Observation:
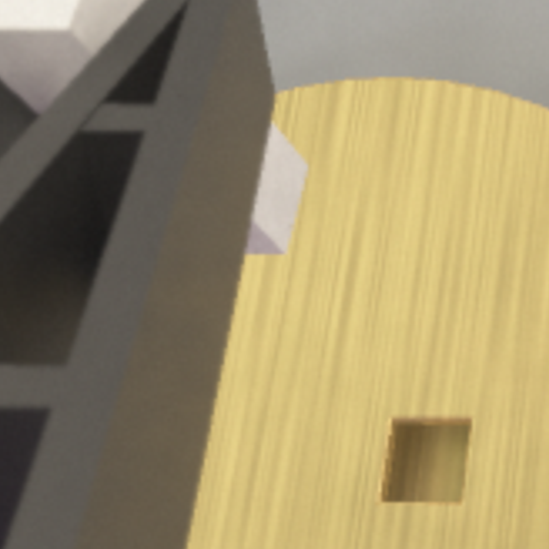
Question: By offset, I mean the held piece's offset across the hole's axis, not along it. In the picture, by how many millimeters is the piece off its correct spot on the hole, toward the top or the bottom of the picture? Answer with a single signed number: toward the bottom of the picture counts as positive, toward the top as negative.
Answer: -9.2 mm
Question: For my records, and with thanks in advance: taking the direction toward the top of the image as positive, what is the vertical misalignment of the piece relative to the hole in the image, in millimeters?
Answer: +9.2 mm
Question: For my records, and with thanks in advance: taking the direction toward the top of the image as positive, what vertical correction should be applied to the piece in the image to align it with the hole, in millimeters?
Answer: -9.2 mm
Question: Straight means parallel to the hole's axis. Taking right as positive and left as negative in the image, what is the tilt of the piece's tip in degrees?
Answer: 4°
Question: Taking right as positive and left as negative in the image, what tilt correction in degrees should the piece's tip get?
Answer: -4°
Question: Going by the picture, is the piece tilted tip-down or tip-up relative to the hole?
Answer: tip-down
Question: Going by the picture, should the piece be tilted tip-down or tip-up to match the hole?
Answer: tip-up
